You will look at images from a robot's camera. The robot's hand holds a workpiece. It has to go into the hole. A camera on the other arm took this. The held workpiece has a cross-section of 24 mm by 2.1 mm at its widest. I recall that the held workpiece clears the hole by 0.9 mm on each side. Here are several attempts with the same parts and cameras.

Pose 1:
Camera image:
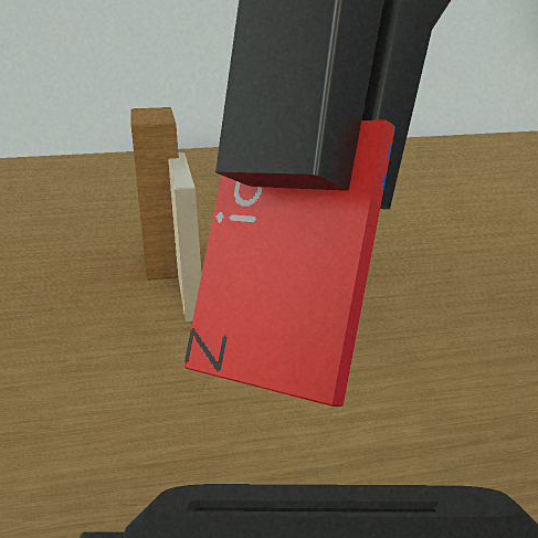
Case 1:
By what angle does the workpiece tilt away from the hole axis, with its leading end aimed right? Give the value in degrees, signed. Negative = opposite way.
-10
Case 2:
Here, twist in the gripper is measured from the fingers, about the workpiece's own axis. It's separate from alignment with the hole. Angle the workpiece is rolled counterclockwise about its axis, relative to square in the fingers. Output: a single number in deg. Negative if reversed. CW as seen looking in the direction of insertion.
0
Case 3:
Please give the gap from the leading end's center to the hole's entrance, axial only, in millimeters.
12 mm

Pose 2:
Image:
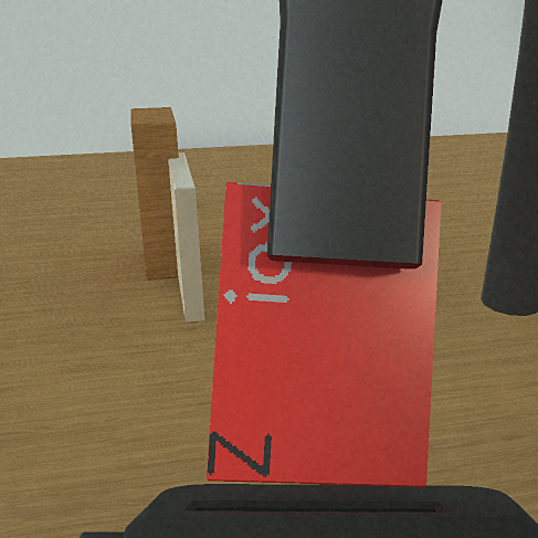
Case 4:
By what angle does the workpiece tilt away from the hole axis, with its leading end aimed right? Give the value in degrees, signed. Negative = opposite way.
-3
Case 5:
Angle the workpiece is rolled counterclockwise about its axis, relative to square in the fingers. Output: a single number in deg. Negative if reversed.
8
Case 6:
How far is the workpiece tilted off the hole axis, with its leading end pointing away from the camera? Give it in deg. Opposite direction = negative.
0
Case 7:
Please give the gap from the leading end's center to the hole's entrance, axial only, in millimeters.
2 mm

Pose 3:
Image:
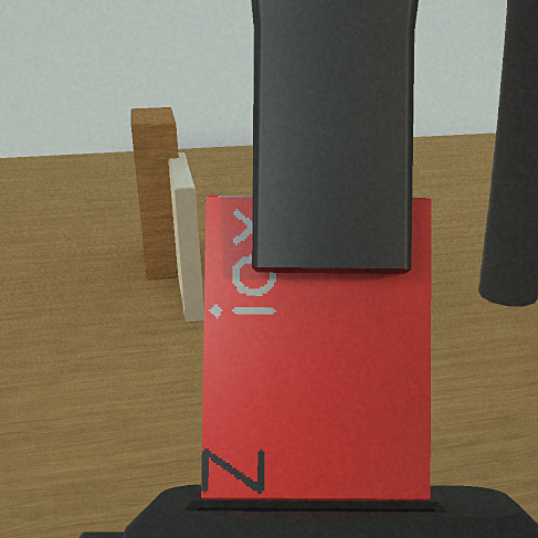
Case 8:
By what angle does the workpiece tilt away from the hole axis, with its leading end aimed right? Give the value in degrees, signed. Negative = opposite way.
0
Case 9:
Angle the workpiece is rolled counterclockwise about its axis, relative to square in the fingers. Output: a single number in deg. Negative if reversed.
0
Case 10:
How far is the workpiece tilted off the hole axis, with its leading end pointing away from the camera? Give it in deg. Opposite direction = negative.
0
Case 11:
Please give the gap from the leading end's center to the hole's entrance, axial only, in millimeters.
1 mm

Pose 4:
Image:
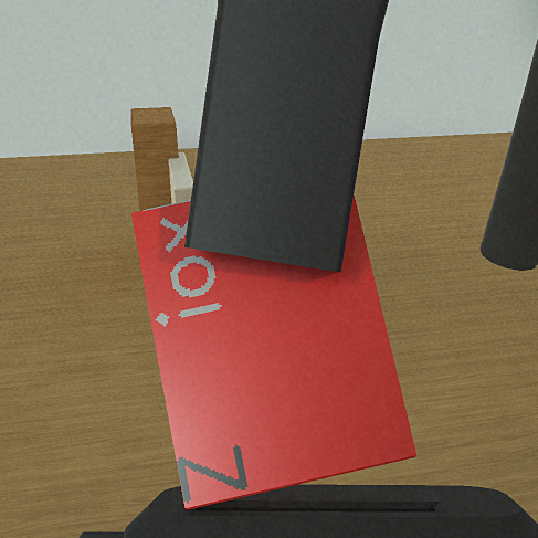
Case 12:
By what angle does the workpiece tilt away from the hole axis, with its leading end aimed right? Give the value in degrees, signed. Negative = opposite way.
13
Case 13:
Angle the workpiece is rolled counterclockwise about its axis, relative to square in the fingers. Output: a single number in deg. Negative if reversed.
3
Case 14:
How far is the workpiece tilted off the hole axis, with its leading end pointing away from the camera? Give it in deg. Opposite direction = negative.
-9
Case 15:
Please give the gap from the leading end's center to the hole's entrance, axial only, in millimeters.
3 mm

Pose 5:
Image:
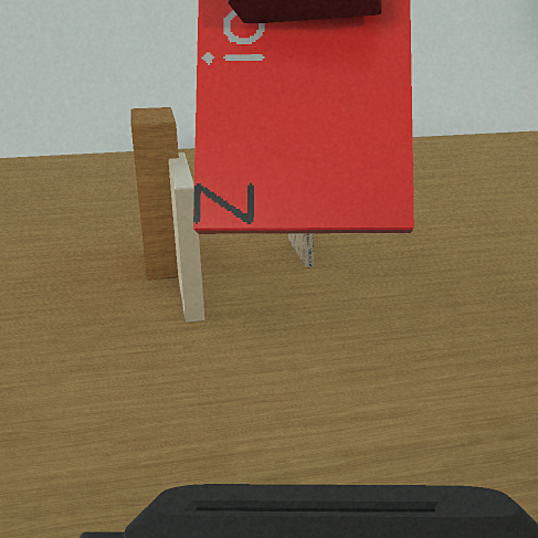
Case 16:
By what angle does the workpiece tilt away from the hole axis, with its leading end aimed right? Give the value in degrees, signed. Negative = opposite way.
0
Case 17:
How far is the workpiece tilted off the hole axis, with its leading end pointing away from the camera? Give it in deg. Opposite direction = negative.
-5
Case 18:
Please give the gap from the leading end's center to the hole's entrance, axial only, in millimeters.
29 mm

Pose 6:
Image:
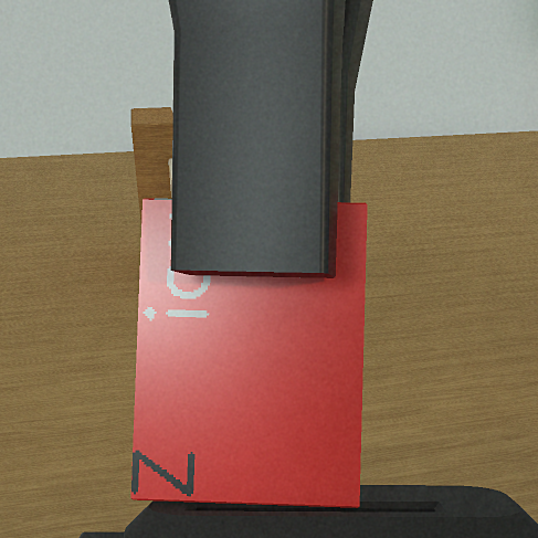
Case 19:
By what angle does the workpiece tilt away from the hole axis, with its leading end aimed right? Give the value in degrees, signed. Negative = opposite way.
-1
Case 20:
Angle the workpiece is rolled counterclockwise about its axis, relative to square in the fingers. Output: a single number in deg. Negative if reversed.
6
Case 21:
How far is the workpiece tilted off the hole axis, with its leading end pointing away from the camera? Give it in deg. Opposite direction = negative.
0
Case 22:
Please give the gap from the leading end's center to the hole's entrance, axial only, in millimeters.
0 mm

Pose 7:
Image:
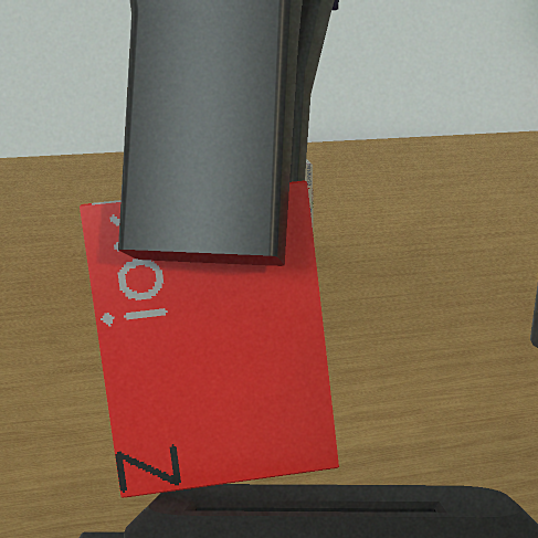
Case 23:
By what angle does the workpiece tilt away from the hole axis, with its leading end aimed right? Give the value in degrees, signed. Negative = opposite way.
7
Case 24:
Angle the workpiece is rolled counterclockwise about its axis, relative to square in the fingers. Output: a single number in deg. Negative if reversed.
9
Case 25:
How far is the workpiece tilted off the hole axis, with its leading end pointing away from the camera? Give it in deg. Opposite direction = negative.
8
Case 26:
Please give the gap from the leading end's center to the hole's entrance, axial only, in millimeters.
2 mm

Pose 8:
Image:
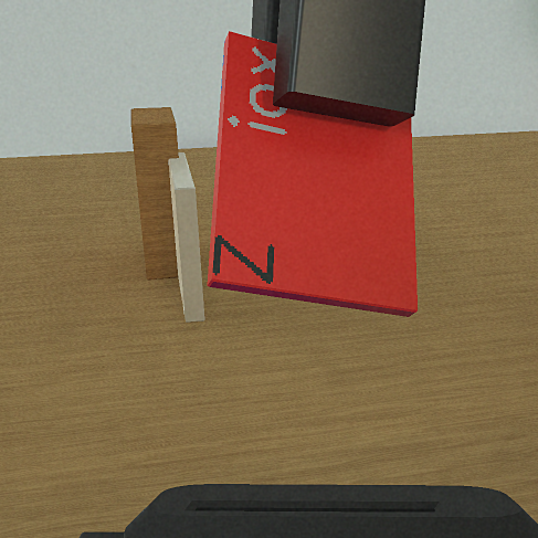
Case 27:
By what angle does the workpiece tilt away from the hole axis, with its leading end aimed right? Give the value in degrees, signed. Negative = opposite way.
0
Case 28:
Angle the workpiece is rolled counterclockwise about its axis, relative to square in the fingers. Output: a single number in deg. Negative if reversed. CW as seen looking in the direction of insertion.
-1
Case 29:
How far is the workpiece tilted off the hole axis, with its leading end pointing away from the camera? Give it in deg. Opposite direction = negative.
-18
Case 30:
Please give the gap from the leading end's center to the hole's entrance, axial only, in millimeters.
22 mm
